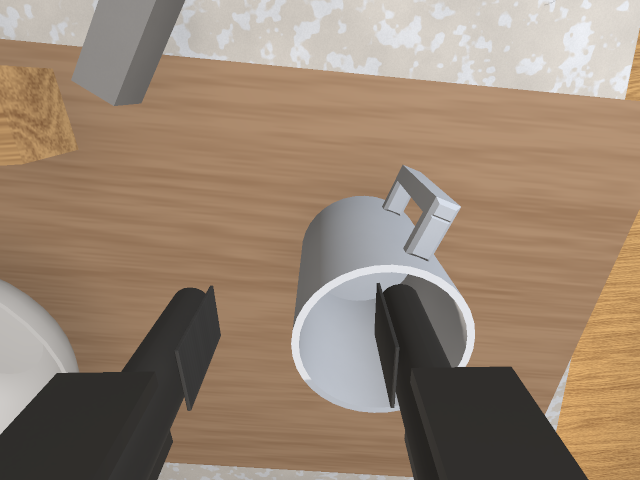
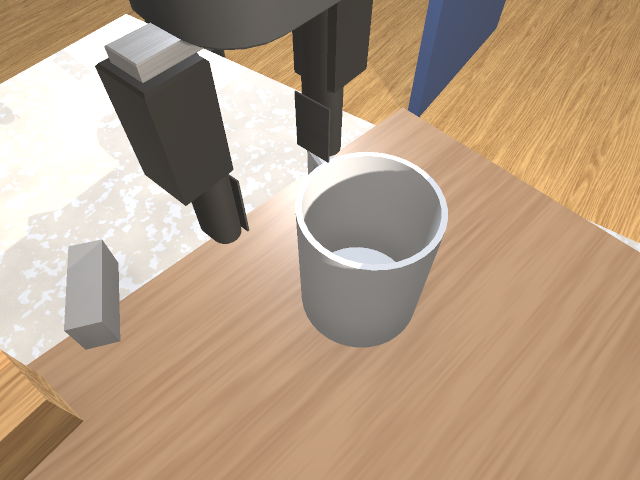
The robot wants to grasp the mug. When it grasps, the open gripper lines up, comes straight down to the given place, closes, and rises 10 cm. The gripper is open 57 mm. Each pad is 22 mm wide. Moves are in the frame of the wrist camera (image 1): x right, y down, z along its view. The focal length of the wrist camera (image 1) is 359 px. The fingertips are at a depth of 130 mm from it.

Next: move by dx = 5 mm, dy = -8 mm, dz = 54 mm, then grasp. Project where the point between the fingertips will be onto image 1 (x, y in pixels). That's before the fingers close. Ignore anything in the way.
[314, 273]

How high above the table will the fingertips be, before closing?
70 mm

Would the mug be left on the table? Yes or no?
No

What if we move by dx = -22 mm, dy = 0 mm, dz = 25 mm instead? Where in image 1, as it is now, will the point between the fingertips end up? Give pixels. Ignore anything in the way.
[248, 298]

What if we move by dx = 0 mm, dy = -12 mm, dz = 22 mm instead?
[299, 270]

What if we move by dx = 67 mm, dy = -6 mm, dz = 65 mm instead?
[427, 275]

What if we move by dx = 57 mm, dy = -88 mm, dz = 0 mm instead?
[454, 65]

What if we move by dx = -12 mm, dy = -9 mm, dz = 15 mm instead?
[269, 281]

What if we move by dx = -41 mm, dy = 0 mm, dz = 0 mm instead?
[182, 309]

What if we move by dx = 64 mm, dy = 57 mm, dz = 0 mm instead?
[473, 467]

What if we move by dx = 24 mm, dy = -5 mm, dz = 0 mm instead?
[362, 294]
